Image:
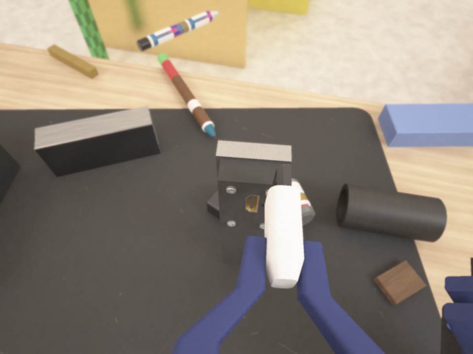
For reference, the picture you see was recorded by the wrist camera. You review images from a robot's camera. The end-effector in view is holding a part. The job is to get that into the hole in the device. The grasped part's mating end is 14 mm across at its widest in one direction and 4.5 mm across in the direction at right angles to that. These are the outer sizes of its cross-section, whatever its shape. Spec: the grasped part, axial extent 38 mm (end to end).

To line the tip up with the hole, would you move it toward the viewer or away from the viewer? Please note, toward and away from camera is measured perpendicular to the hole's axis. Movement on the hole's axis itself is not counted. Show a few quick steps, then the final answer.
Tip at [281, 174], hole at [251, 203]
Gap along the axis ≈ 2.4 mm
Pushed straight in, it lands at [281, 169]
Its miss has a component of 35.4 px toward the viewer
Scale that way ≈ 1.33 px/mm
Offset = 35.4 / 1.33 = 26.6 mm
Final answer: away

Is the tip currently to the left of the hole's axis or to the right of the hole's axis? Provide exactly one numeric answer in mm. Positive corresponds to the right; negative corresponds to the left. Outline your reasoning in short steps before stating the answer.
Tip at [281, 174], hole at [251, 203]
Gap along the axis ≈ 2.4 mm
Pushed straight in, it lands at [281, 169]
Its miss has a component of 27.5 px to the right
Scale that way ≈ 2.55 px/mm
Offset = 27.5 / 2.55 = 10.8 mm
Final answer: 10.8

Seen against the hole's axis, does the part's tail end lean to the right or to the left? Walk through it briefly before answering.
Tip at [281, 174]
30 mm back along its center line: [283, 257]
If it were straight, that would be at [280, 256]
The difference has a component of 3.2 px to the right
At about 3.31 px/mm, that's 3.2 / 3.31 = 1.0 mm
Its tail end leans asin(1.0 / 30) = 2° that way, so its tip points to the left
Final answer: right

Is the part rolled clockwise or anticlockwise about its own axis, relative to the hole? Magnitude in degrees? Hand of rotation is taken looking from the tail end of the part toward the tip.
clockwise, 2°

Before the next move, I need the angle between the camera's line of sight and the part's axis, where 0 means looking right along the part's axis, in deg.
58°

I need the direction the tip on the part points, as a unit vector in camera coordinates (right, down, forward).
[0.05, -0.85, 0.53]

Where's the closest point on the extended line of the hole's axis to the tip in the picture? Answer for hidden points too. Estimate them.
[251, 208]

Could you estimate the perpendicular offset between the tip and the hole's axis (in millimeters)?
28.7 mm
